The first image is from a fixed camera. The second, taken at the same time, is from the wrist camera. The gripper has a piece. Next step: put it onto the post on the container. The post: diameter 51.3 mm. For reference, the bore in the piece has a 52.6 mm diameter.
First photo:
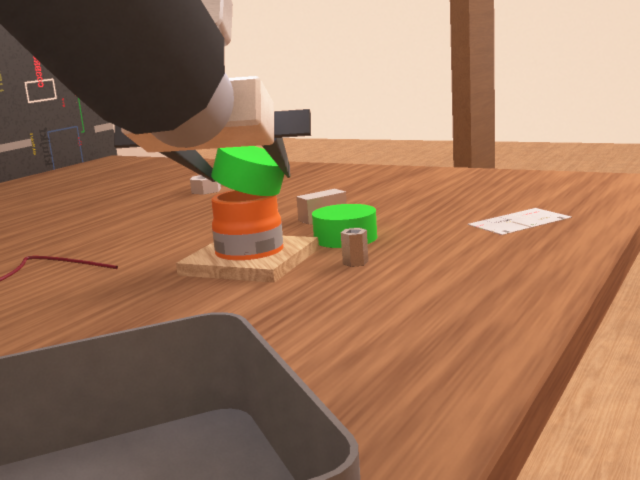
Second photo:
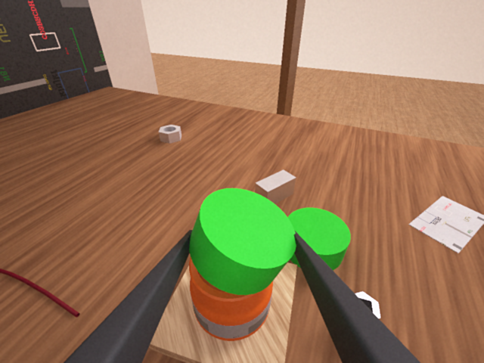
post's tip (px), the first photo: (243, 195)
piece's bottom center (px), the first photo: (245, 183)
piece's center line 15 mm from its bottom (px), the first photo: (250, 165)
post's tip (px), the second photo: (231, 259)
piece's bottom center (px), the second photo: (235, 249)
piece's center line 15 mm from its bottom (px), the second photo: (243, 233)
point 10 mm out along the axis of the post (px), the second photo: (230, 249)
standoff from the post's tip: 9.3 mm
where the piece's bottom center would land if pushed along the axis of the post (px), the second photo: (235, 259)
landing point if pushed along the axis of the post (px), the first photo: (246, 194)
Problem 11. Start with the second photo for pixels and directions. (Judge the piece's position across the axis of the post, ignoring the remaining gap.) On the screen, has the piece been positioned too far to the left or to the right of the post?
It has been positioned too far to the right.
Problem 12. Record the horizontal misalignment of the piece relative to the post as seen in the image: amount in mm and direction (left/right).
2.5 mm right
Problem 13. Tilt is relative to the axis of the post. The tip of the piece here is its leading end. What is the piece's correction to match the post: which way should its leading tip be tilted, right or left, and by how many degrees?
Right, 20 degrees
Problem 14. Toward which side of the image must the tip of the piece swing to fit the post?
Right
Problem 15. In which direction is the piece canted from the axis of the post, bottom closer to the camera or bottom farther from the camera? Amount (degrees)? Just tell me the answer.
1° farther
